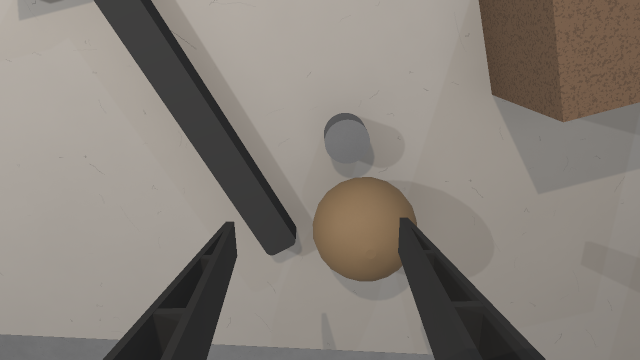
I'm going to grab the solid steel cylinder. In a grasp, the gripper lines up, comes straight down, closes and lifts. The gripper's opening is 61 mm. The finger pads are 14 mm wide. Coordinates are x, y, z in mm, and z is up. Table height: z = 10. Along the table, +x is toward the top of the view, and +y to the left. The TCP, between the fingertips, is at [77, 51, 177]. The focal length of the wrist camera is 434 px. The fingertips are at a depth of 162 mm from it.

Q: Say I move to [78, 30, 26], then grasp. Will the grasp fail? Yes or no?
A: No

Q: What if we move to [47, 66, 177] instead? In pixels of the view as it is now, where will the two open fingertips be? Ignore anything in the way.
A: [204, 307] and [358, 303]

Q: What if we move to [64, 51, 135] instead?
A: [252, 221] and [380, 218]

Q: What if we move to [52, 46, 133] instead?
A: [264, 241] and [389, 239]

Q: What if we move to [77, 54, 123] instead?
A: [248, 187] and [373, 185]
